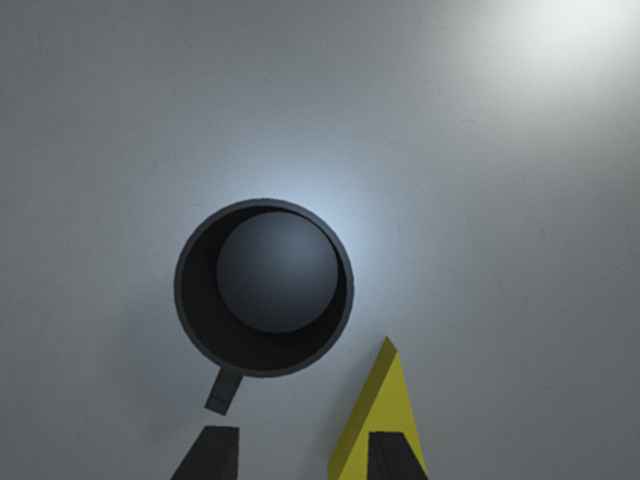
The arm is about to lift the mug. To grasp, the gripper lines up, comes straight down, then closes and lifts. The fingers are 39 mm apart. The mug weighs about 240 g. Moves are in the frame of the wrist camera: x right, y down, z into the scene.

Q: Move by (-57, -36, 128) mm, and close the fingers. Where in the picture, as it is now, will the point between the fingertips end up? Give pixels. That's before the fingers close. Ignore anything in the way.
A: (214, 290)

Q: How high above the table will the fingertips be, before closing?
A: 40 mm

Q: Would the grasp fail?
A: No.

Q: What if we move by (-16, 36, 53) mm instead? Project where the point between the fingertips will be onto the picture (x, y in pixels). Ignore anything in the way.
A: (270, 479)

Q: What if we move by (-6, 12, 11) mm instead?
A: (285, 475)

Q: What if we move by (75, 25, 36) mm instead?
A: (502, 473)
